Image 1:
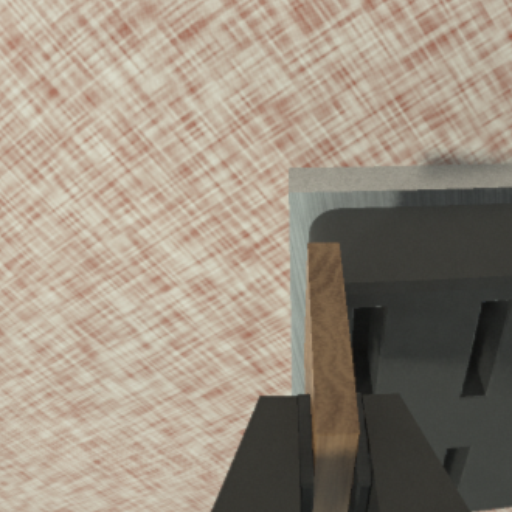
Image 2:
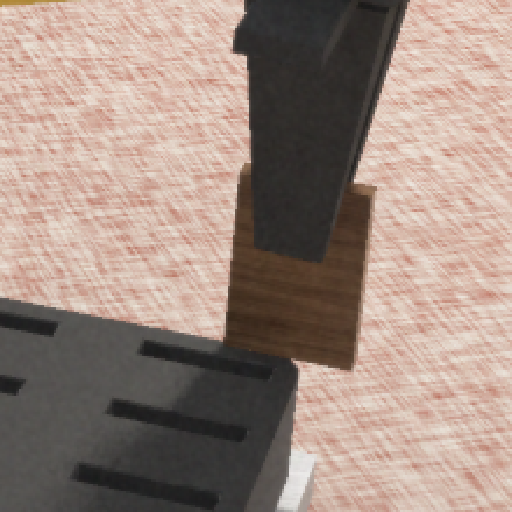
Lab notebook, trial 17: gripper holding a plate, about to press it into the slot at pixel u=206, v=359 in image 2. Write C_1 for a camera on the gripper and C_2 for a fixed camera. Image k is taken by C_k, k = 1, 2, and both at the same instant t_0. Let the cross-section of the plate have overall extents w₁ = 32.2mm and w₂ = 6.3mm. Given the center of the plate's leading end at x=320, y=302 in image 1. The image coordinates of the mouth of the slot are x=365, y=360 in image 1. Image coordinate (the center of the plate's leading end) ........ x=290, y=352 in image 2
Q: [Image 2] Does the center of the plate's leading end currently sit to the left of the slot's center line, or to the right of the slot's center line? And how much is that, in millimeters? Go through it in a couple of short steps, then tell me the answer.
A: Leading end at x=290, y=352, slot at x=206, y=359
Gap along the axis ≈ 0.2 mm
Pushed straight in, it lands at x=290, y=353
Its miss has a component of 83.0 px right
Scale that way ≈ 4.12 px/mm
Offset = 83.0 / 4.12 = 20.1 mm
Final answer: 20.1 mm right

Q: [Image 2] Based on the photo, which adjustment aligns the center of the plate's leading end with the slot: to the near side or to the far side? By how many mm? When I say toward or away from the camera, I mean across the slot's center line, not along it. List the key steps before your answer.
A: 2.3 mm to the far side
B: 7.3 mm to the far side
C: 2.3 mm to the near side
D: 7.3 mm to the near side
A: Image 2: leading end at x=290, y=352, slot at x=206, y=359
Image 1: leading end at x=320, y=302, slot at x=365, y=360
Let g be the gap along the axis, d the offset away from image 2's camera, and s the offset to the right in image 2
s ≈ 20.1 mm
In image 2 it looks 3.7 mm out along the axis: 0.86 g + 0.51 d - 0.01 s = 3.7
In image 1 it looks -7.7 mm across the axis (right is positive): -1.0 d - 0.02 s = -7.7
Solving: g = 0.2 mm, d = 7.3 mm
Final answer: D
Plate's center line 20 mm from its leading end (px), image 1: x=324, y=371
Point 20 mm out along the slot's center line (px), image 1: x=374, y=427
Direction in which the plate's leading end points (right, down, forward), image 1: [0.00, -0.47, 0.88]
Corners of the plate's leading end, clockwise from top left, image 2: x=229, y=333, x=357, y=359, x=352, y=372, x=223, y=345
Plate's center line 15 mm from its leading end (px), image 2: x=295, y=298
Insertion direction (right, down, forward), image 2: [-0.06, 0.93, 0.36]
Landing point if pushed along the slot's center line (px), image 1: x=320, y=302

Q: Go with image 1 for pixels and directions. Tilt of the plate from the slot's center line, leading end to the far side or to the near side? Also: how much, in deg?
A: 0°
